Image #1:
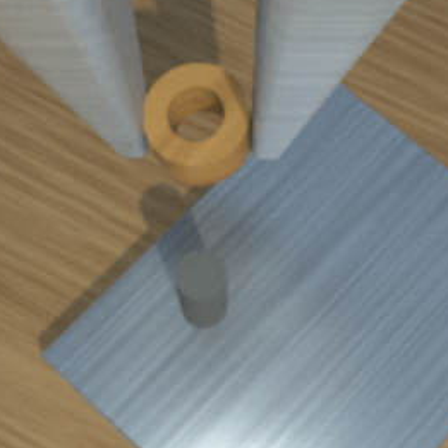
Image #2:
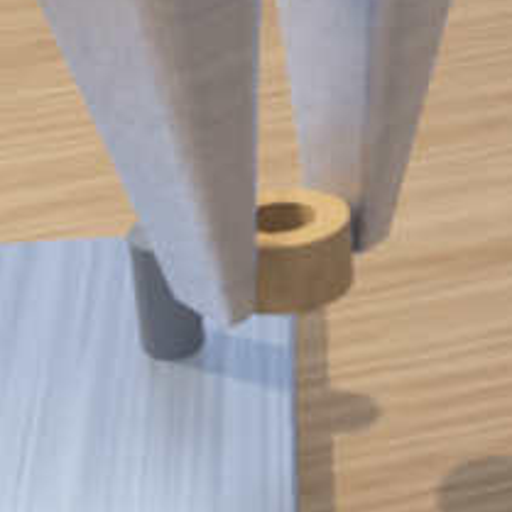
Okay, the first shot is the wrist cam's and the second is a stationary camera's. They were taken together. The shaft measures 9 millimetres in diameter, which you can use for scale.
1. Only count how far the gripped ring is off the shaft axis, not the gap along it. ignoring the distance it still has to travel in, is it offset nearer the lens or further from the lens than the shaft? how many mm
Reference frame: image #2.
nearer the lens, 19.2 mm
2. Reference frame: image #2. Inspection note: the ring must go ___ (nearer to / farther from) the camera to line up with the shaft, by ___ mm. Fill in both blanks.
Farther from, 19.2 mm
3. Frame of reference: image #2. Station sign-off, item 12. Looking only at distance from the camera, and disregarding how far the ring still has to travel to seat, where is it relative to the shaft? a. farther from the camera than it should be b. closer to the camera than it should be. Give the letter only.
b
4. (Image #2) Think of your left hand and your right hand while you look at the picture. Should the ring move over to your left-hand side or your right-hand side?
It should move over to the left-hand side.
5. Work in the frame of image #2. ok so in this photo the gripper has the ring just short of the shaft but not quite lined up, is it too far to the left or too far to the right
too far to the right
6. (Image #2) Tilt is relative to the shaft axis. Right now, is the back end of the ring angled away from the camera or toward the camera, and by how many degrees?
Away from the camera, 8 degrees
